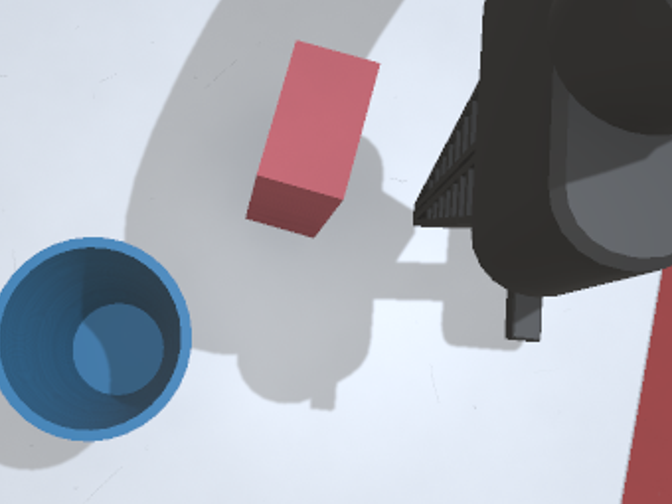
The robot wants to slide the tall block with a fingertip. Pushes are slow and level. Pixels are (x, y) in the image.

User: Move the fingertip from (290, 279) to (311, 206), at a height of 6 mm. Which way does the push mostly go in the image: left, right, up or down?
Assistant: up

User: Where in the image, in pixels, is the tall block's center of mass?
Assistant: (305, 149)

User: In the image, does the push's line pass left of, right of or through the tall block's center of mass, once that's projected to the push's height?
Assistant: Right of it

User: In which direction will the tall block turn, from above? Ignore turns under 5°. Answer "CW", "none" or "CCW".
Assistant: CCW
